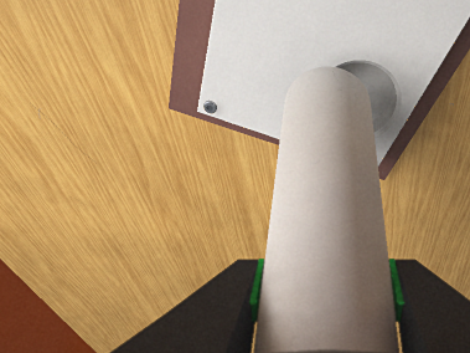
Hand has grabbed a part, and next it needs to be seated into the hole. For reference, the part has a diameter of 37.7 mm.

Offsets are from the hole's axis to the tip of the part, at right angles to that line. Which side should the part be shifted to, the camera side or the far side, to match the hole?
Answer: The far side, 9 mm.
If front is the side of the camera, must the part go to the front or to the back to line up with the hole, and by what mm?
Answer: To the back, 9 mm.
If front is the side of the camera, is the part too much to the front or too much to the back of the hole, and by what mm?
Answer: Too much to the front, 9 mm.
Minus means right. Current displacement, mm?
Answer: 14 mm
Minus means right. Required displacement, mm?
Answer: -14 mm
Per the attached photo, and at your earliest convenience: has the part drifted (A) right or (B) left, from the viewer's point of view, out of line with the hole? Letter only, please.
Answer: B
